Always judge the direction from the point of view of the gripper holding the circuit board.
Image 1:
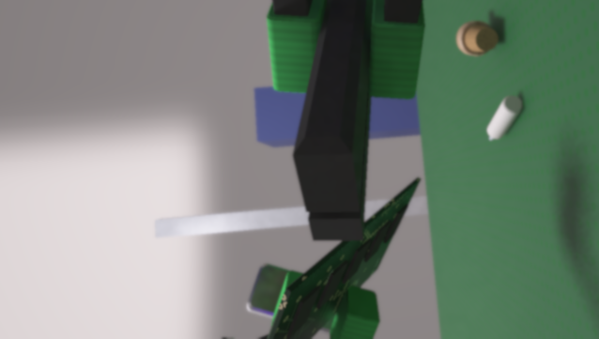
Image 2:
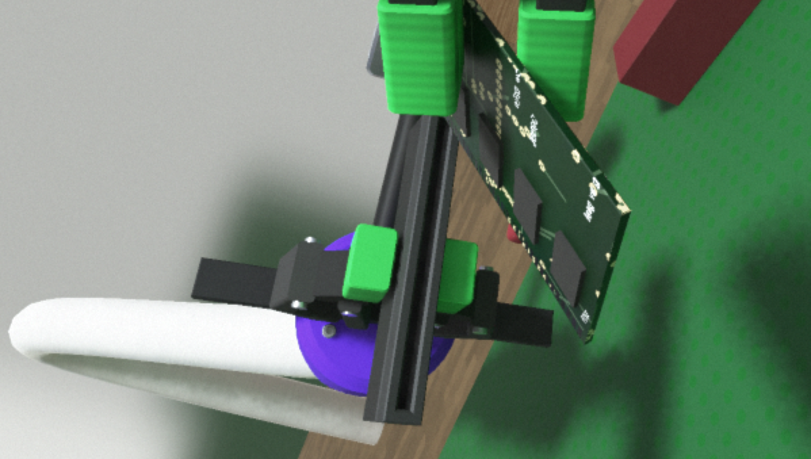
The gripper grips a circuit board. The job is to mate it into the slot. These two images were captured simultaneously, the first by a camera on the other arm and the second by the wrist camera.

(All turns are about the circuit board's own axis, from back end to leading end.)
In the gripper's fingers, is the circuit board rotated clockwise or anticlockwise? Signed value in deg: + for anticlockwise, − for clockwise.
31.1
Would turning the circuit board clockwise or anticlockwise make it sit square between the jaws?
clockwise
